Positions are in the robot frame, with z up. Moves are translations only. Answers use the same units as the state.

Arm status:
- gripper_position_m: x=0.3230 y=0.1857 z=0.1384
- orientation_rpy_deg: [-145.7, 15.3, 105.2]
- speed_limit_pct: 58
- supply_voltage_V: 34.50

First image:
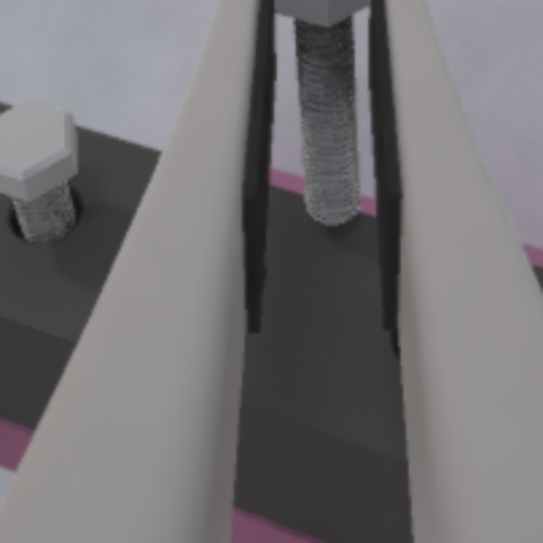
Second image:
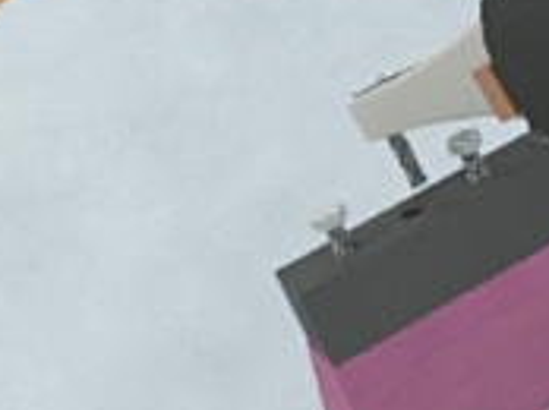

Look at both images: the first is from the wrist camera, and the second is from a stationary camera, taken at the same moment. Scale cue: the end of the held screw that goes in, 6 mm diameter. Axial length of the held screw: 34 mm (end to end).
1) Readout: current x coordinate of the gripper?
0.3230
